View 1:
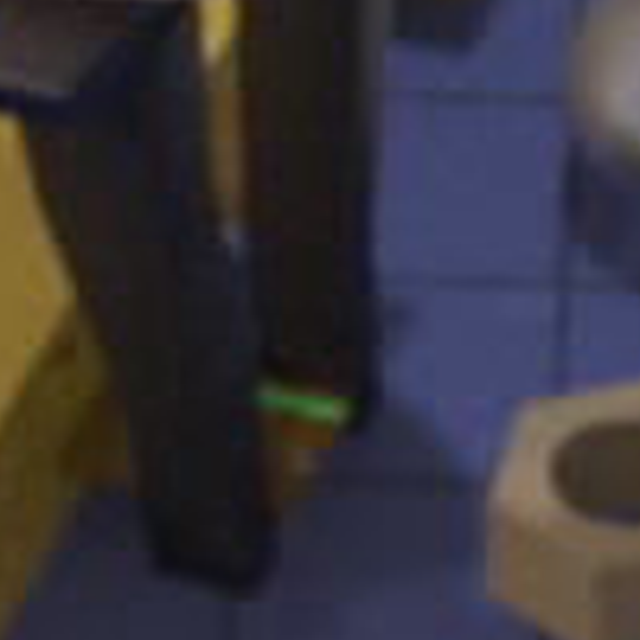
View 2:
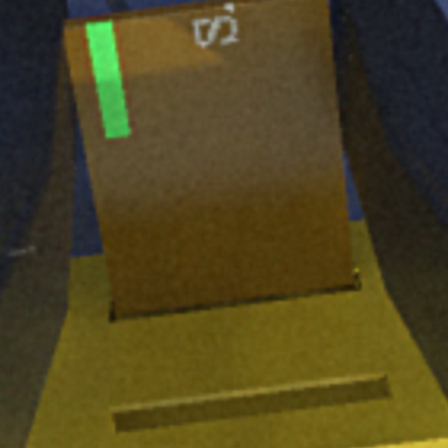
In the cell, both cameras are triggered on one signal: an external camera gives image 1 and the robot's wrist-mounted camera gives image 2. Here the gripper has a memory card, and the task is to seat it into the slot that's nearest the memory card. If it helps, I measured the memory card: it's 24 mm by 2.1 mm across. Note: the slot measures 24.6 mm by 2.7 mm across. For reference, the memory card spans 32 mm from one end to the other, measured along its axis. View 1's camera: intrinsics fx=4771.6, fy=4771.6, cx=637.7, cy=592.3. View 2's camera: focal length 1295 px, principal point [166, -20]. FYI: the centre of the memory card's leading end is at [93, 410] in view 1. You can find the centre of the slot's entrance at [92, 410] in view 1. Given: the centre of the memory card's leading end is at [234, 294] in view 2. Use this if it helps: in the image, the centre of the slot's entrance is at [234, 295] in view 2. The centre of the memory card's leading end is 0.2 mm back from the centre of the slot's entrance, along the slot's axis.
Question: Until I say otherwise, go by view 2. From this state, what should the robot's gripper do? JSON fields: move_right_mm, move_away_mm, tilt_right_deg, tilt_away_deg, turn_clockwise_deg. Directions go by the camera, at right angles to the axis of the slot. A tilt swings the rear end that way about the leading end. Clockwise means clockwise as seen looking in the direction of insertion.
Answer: {"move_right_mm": 0.0, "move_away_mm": 0.0, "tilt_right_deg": 0, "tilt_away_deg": 0, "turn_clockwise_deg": 0}
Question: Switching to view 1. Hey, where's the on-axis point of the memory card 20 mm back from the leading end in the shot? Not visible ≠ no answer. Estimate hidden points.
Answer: [235, 442]
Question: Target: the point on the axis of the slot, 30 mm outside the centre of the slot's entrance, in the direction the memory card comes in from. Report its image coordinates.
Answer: [305, 459]
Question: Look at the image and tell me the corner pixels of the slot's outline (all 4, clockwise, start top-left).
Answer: [126, 344], [127, 359], [58, 478], [57, 463]
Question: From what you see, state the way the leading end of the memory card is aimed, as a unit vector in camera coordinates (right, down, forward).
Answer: [-0.96, -0.22, 0.19]
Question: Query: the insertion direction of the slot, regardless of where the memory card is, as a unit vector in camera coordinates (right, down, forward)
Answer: [-0.96, -0.22, 0.19]
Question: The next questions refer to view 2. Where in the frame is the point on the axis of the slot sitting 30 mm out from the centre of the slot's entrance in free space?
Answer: [197, 27]
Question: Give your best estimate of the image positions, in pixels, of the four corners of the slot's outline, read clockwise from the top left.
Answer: [113, 303], [354, 271], [358, 288], [112, 320]
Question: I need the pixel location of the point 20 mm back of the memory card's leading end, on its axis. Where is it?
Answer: [210, 121]
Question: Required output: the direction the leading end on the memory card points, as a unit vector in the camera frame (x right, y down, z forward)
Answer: [0.13, 0.91, 0.39]
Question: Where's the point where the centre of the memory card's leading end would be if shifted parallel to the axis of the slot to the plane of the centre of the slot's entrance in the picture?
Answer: [234, 296]
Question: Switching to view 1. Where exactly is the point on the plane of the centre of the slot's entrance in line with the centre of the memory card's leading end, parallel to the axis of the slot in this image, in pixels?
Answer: [92, 410]
